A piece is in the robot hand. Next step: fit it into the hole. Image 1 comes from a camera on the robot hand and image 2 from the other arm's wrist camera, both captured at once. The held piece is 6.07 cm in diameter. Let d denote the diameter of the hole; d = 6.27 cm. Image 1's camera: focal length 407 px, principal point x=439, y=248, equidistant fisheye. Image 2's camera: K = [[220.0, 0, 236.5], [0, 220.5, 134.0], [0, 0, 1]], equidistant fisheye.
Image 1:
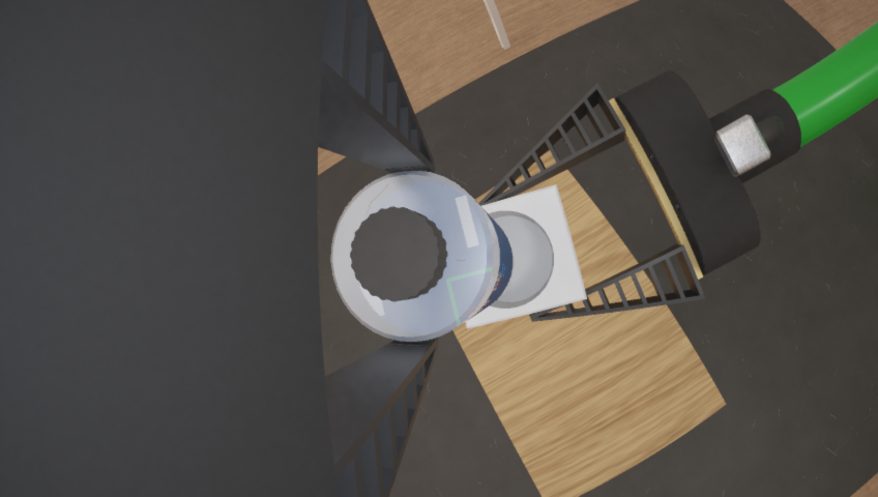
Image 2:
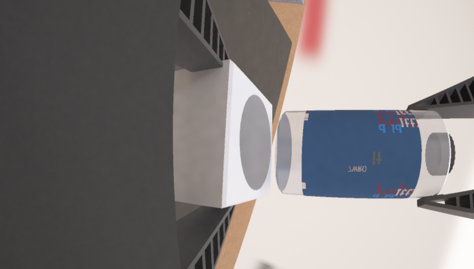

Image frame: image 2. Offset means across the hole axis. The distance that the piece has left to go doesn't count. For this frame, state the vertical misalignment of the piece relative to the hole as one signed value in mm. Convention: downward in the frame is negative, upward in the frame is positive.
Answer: -7 mm
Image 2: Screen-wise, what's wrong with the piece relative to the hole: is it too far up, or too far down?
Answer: It's too far down on the screen.
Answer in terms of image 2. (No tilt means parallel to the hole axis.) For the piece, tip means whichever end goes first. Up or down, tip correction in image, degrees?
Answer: Down 2°
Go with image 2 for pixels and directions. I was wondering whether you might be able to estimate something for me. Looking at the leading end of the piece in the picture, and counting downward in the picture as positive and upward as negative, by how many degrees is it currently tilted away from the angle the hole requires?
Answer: -2°
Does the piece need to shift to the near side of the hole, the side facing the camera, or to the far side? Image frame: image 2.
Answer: near
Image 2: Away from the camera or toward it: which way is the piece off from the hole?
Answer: away
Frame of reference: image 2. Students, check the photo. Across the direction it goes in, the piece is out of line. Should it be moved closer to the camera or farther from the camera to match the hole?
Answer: Closer
